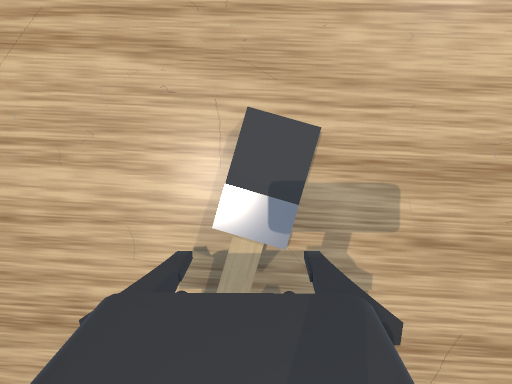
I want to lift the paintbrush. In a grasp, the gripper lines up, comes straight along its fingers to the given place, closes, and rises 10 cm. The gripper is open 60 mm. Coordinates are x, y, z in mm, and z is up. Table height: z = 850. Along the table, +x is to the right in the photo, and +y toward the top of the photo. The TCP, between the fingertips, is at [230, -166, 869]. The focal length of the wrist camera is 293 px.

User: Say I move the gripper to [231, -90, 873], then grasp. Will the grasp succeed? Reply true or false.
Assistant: false

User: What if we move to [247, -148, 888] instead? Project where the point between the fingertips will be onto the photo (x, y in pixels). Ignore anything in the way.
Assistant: [280, 226]

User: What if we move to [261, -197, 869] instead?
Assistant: [305, 313]

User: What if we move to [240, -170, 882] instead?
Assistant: [265, 269]

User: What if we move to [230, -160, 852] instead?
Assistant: [249, 238]
